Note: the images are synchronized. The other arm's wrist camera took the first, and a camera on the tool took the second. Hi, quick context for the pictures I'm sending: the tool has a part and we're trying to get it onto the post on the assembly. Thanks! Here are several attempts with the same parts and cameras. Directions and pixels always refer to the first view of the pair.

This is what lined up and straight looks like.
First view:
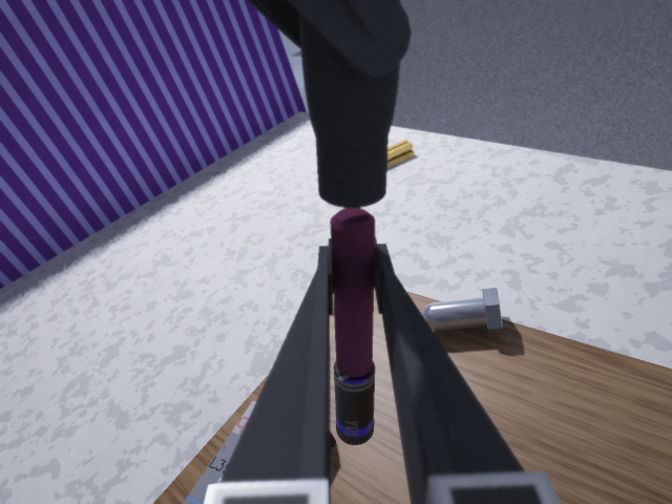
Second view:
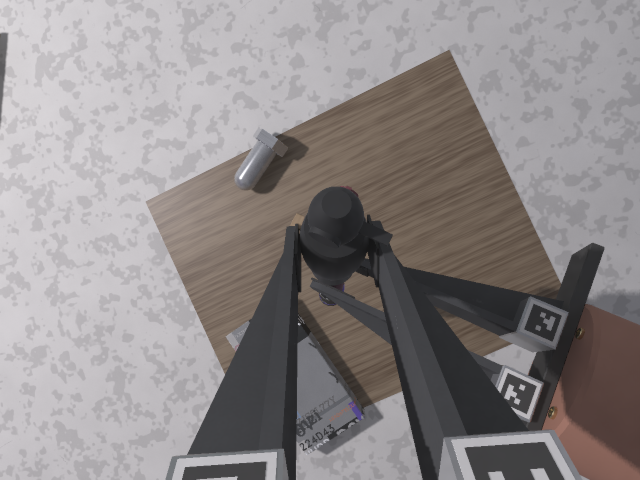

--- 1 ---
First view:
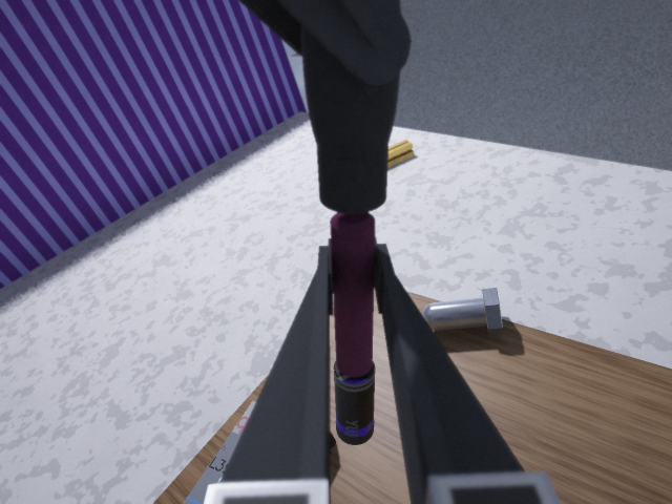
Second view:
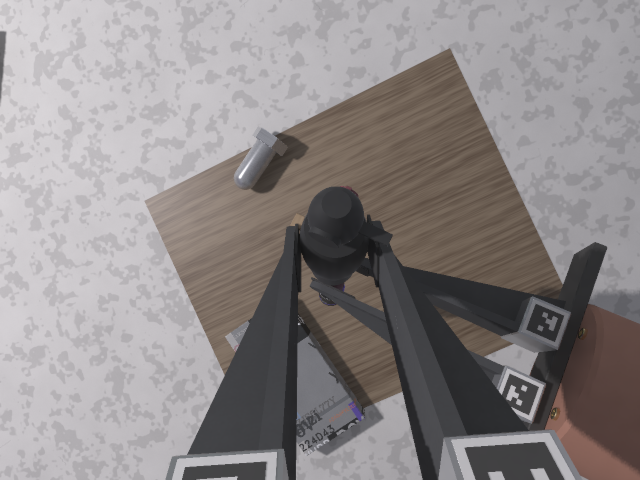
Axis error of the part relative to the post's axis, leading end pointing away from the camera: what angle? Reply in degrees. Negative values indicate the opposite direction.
0.0
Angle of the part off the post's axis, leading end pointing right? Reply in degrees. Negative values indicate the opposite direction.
0.0
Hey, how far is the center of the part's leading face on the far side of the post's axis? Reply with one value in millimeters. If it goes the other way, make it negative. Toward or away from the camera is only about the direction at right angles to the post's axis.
0
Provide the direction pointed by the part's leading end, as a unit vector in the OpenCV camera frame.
[0.02, 0.81, 0.58]
